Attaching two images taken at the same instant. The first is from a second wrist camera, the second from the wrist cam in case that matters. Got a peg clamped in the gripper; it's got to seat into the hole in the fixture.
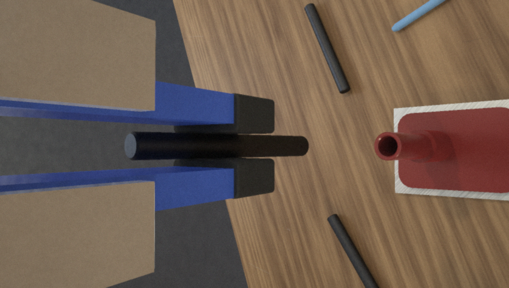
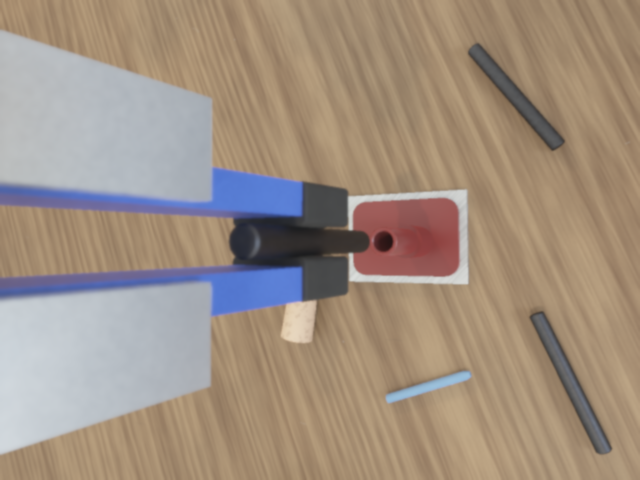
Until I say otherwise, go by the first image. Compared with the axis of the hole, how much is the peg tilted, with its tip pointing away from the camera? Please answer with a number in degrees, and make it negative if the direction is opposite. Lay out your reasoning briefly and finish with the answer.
If it were straight, the peg would be seen about 37° from end-on
It's seen about 39° from end-on
Its rear end leans 39 - 37 = 2° further from the camera, so its tip points nearer to the camera
Final answer: -2

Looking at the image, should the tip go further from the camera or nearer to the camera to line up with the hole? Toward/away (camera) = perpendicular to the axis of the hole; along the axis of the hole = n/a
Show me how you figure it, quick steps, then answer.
The first image: tip at [301, 146], hole at [387, 146]
The second image: tip at [360, 241], hole at [382, 241]
Let g be the gap along the axis, d the offset away from the first image's camera, and s the offset downward in the first image
s ≈ -0.1 mm
In the first image it looks 30.6 mm out along the axis: 0.44 g + 0.9 d = 30.6
In the second image it looks 7.7 mm out along the axis: 0.33 g - 0.95 d = 7.7
Solving: g = 50.3 mm, d = 9.4 mm
Final answer: Nearer
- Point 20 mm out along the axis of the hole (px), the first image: [364, 146]
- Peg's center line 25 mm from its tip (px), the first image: [254, 145]
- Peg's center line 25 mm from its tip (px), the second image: [330, 241]
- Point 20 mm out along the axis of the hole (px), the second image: [366, 241]
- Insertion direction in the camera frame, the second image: [0.44, 0.01, 0.90]
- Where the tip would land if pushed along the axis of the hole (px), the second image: [403, 241]
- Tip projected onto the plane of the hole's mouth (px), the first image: [368, 146]

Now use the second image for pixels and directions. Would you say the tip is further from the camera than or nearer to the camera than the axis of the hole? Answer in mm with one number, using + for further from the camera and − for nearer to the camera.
-9.3

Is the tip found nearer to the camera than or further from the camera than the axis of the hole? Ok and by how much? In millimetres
9.3 mm nearer
